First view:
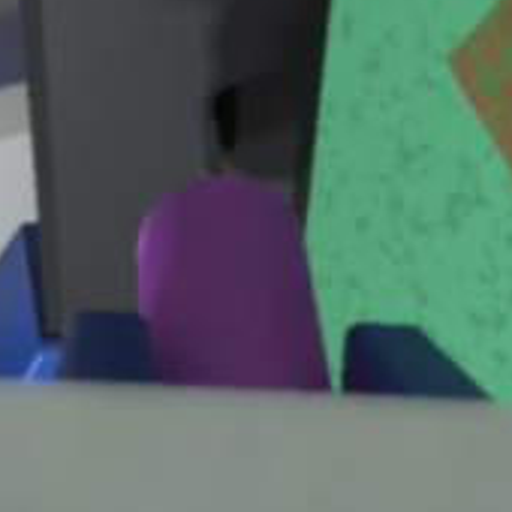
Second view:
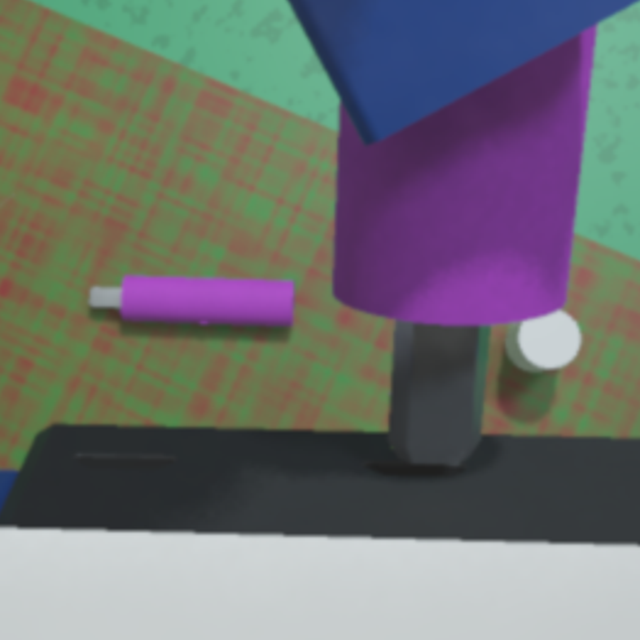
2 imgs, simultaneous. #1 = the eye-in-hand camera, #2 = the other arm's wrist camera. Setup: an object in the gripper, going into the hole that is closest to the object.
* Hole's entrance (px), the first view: (225, 119)
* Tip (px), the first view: (208, 140)
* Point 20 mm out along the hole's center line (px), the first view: (248, 301)
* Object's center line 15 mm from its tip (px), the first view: (223, 273)
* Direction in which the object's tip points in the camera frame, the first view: [0.04, -0.60, 0.80]
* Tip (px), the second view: (434, 460)
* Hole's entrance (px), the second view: (415, 469)
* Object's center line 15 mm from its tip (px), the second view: (449, 263)
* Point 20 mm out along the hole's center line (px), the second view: (437, 209)
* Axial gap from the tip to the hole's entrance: 2 mm
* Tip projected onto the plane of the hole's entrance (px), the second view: (433, 479)
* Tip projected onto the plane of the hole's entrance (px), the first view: (207, 128)
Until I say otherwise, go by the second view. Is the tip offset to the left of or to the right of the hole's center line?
Right
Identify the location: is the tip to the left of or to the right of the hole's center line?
Right
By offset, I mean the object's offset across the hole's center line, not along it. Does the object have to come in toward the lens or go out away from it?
out
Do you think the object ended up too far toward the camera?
Yes
